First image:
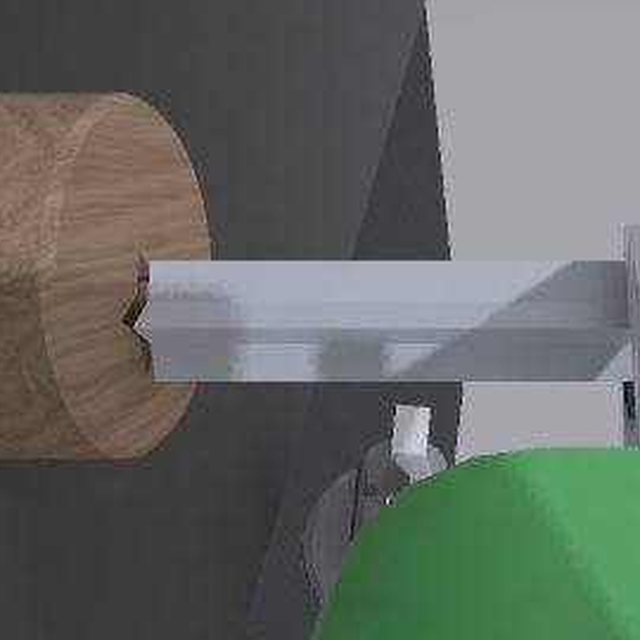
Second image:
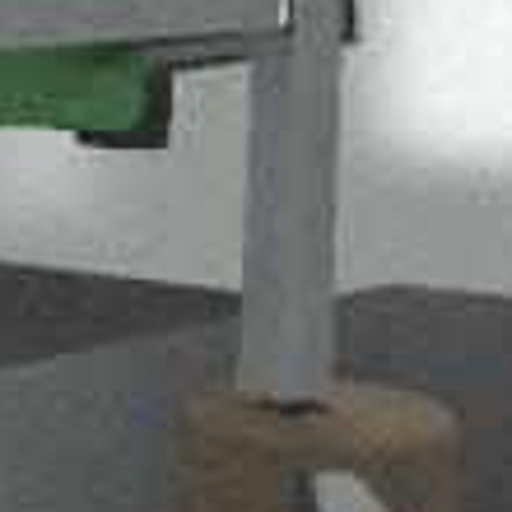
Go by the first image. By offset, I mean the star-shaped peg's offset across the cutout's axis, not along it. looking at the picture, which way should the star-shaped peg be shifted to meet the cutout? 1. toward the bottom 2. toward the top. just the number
2

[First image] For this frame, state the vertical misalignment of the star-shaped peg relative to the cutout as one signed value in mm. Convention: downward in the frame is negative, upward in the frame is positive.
-1 mm

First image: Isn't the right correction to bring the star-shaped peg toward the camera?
No

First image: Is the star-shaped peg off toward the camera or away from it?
toward

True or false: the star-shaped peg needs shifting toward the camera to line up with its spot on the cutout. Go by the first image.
False
